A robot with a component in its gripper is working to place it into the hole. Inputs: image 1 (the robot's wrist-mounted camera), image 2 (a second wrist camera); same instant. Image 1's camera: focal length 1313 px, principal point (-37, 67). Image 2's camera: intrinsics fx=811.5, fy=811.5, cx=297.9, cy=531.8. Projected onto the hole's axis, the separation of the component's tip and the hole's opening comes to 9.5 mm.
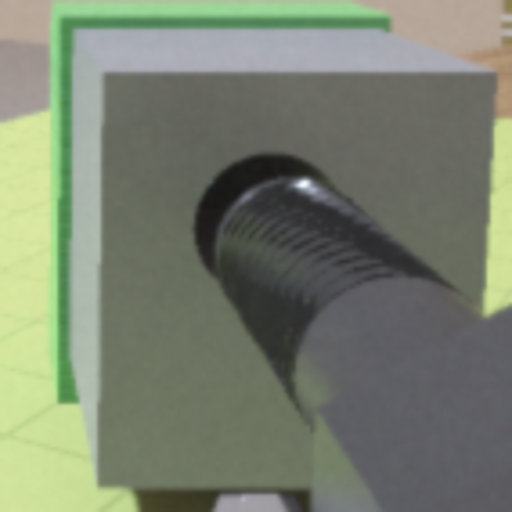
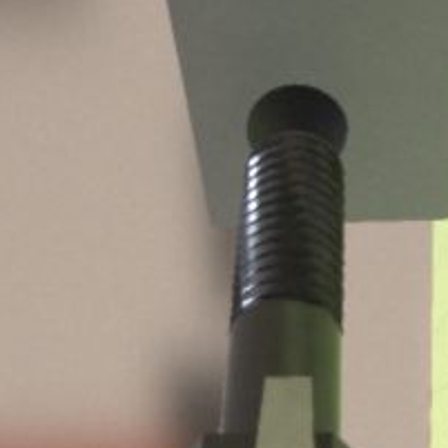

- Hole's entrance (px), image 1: (269, 227)
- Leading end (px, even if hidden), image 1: (289, 250)
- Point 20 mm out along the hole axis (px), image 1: (317, 283)
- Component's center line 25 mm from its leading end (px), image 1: (362, 335)
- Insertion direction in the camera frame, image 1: [0.01, -0.14, 0.99]
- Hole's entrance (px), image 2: (297, 132)
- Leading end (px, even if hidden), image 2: (294, 173)
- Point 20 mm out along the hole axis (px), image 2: (292, 220)
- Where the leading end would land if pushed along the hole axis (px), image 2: (296, 133)
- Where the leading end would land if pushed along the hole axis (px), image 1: (269, 226)

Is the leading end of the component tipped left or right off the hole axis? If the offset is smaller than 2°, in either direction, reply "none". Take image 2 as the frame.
none

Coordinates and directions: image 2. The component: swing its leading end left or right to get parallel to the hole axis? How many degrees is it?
0°

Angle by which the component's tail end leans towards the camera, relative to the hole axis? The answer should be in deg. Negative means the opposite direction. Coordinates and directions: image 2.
0

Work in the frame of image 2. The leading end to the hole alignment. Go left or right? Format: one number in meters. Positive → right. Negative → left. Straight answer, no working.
0.000
